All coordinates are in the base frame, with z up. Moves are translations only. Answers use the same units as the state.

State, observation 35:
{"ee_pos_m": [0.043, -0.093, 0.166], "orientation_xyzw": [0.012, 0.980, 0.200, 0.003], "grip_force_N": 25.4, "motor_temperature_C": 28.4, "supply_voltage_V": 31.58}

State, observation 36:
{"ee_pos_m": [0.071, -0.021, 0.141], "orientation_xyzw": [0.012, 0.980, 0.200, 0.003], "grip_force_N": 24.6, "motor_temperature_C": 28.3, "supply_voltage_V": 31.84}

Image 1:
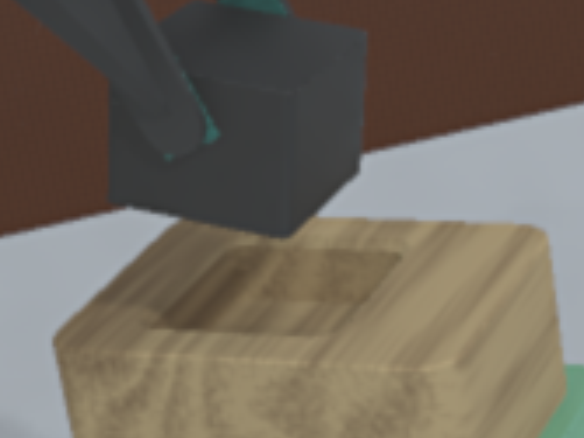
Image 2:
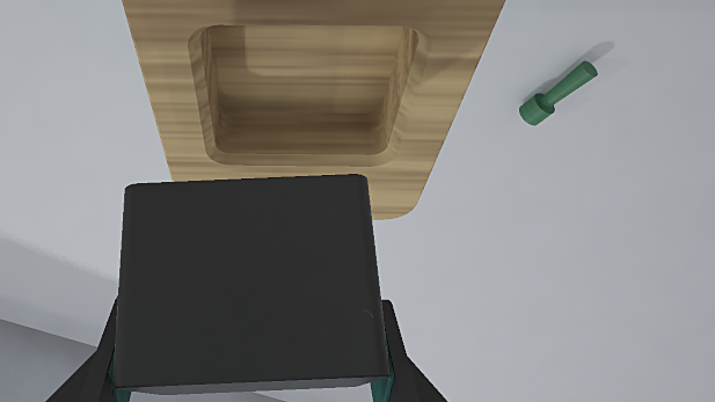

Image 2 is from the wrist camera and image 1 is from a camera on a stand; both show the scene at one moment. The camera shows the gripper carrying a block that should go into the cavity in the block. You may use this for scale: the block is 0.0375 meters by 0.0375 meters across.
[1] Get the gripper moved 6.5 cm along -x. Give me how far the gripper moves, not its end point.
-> [-0.065, 0.000, 0.000]

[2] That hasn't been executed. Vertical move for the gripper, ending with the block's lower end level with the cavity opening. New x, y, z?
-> [0.071, -0.021, 0.115]

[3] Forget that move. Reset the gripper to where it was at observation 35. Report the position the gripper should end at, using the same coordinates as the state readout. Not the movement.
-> [0.043, -0.093, 0.166]
